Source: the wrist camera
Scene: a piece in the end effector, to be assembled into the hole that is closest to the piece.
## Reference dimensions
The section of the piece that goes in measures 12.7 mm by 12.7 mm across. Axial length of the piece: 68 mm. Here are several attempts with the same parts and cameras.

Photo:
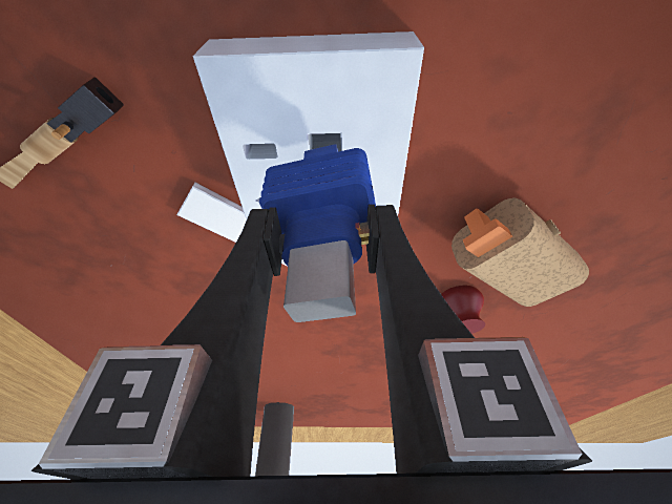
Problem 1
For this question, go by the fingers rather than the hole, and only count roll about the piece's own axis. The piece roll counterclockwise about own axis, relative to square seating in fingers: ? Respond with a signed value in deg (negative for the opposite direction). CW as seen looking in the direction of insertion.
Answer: 12
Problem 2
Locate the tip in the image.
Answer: (324, 160)
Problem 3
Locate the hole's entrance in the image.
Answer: (325, 149)

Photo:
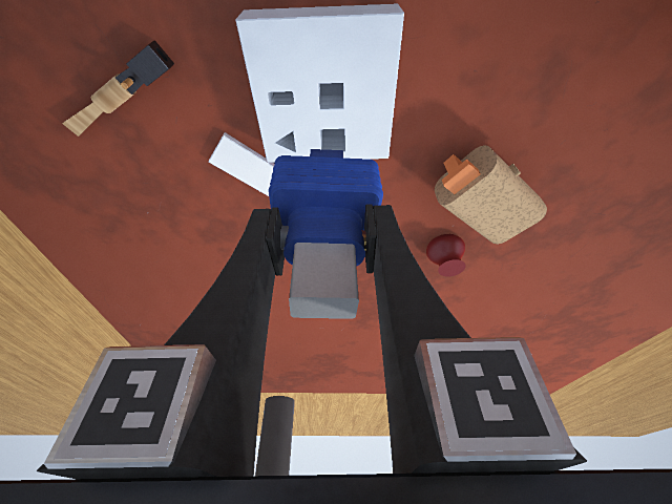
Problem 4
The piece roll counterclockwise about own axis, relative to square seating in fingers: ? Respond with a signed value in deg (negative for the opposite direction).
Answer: -5
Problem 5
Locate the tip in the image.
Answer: (326, 163)
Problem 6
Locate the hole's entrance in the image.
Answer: (331, 96)
